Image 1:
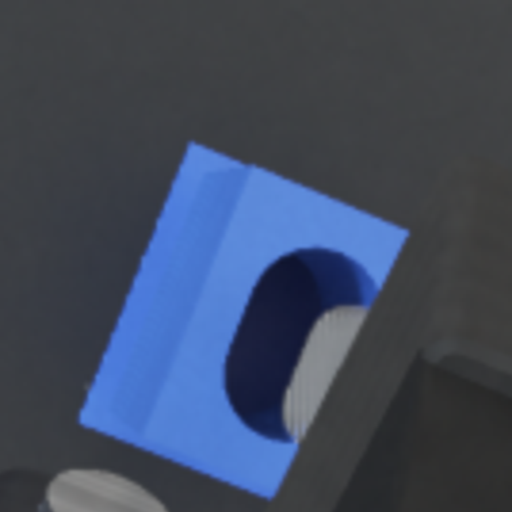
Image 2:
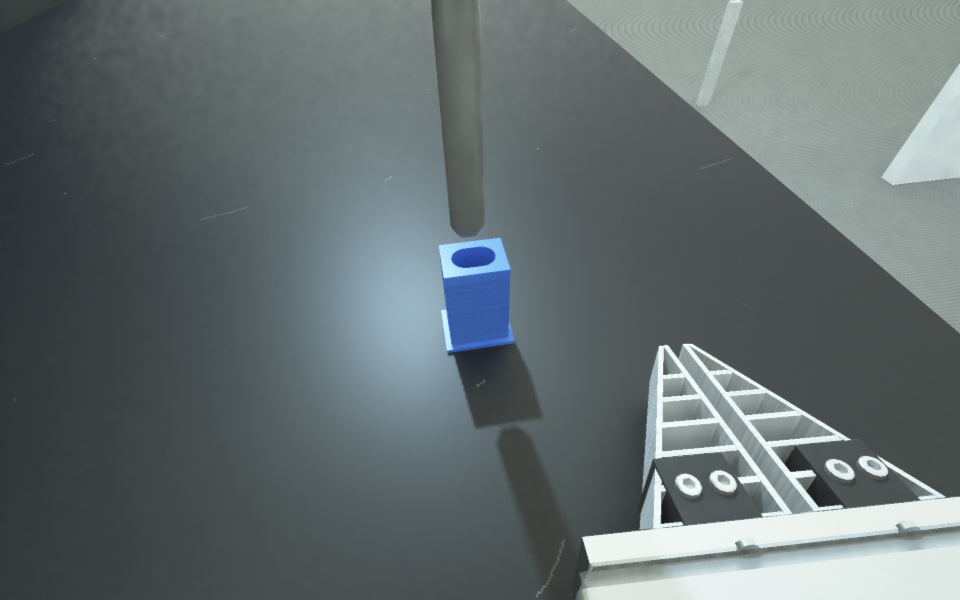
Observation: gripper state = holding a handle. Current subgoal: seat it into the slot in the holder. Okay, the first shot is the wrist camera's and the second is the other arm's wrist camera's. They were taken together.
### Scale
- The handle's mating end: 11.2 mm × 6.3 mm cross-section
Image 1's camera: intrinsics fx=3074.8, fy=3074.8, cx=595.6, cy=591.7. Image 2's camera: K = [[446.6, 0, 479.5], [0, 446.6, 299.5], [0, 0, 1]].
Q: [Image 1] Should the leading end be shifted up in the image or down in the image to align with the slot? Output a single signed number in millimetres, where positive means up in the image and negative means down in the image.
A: 1.9

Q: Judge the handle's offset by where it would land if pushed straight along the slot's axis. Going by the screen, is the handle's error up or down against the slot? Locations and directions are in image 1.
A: The error is down on the screen.

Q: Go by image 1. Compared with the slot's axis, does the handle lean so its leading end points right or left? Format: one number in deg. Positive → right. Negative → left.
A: 0.0

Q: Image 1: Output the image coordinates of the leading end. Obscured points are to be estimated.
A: (330, 376)

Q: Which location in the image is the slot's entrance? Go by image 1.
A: (303, 345)

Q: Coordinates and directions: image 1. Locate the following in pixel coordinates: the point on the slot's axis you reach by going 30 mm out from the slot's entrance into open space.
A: (362, 362)

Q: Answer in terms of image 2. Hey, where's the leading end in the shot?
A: (468, 233)

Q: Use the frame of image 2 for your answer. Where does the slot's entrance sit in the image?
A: (473, 257)

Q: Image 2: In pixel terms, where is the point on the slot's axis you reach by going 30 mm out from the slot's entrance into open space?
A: (469, 180)

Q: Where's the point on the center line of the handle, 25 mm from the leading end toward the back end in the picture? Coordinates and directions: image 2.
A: (464, 164)

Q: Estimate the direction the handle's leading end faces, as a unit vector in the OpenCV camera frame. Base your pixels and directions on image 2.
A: [0.03, 0.70, 0.71]

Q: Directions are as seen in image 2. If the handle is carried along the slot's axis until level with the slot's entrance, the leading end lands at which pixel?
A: (469, 259)

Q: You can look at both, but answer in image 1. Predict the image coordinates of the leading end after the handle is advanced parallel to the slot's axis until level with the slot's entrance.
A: (309, 369)
